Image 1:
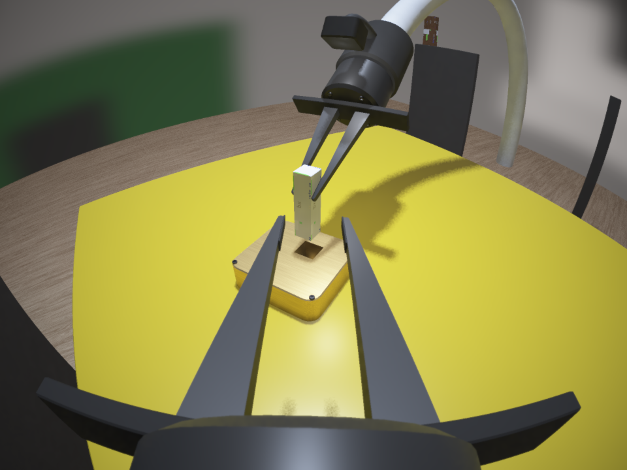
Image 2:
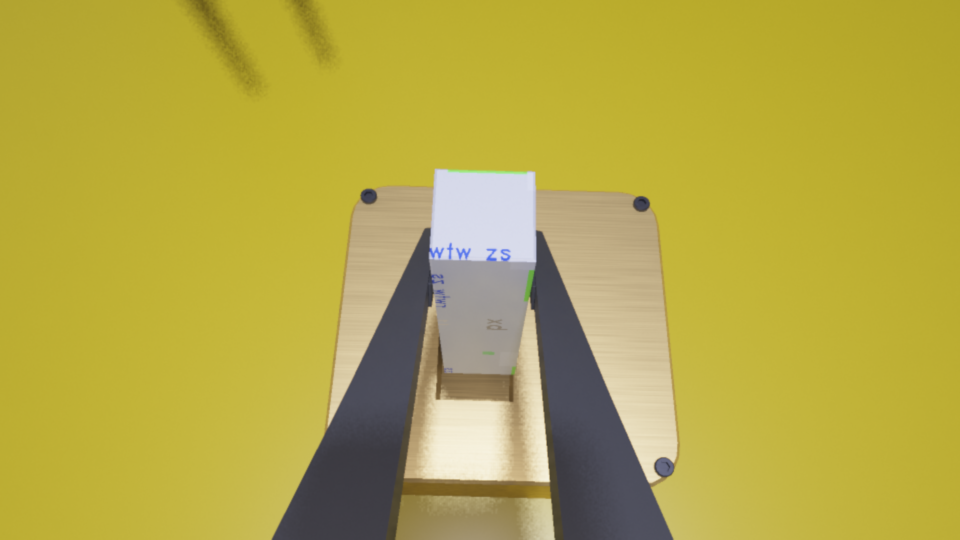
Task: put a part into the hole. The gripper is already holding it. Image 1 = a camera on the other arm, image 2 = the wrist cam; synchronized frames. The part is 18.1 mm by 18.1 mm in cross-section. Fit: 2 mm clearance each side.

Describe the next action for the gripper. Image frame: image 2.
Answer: It's lined up and straight, so guide it straight in.
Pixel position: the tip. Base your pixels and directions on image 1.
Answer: (307, 233)
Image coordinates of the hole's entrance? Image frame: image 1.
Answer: (308, 249)
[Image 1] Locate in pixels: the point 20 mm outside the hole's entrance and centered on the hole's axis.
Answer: (308, 233)
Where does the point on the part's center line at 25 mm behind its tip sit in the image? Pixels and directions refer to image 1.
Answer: (307, 212)
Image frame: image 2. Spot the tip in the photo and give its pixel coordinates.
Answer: (480, 341)
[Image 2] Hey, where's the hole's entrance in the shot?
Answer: (475, 363)
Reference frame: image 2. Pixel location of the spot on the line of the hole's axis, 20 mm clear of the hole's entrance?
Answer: (475, 340)
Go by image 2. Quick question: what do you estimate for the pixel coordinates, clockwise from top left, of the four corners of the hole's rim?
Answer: (439, 326), (513, 328), (513, 401), (435, 399)
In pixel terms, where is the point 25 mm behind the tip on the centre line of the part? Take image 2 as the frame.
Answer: (481, 305)
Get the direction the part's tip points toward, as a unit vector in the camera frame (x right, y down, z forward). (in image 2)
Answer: [-0.01, 0.42, 0.91]
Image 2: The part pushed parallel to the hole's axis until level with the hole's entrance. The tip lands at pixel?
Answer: (479, 363)
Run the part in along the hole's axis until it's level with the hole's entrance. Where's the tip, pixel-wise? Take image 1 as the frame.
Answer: (307, 249)
